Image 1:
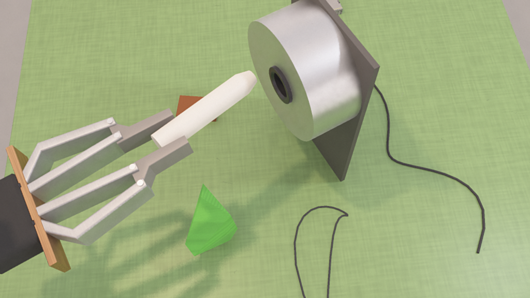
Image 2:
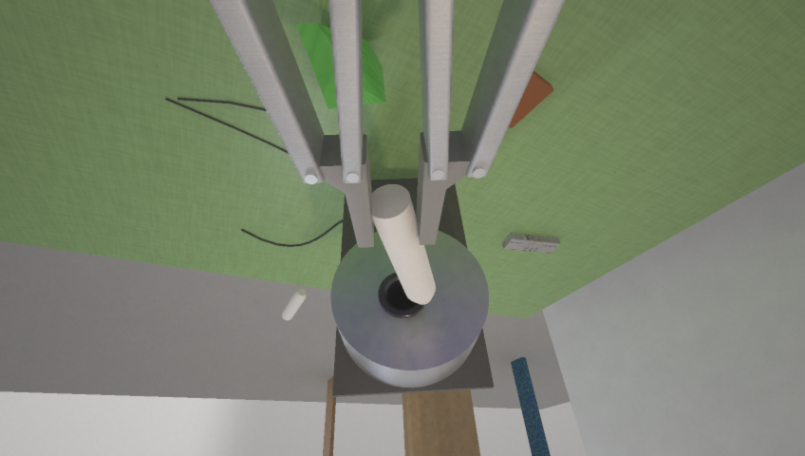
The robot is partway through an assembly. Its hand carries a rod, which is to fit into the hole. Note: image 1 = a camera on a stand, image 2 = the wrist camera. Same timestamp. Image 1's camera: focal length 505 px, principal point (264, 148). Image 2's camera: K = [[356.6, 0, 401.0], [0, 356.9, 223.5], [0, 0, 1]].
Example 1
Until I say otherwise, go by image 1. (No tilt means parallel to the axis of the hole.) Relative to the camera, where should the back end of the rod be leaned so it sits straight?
Away from the camera
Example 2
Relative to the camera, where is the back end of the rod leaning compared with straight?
Toward the camera
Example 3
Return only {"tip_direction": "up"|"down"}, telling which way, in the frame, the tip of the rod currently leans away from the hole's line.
{"tip_direction": "up"}
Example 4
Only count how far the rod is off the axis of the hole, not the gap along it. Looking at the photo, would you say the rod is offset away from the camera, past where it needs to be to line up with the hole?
No
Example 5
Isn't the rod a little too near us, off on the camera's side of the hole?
Yes
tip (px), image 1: (252, 76)
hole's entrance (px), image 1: (278, 85)
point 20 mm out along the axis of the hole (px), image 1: (258, 95)
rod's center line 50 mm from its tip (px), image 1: (206, 110)
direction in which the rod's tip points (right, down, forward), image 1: [0.75, -0.59, 0.28]
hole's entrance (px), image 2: (402, 292)
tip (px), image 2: (423, 295)
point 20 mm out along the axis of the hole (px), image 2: (403, 279)
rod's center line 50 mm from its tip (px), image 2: (408, 257)
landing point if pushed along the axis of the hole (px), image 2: (421, 307)
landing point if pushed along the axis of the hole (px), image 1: (271, 67)
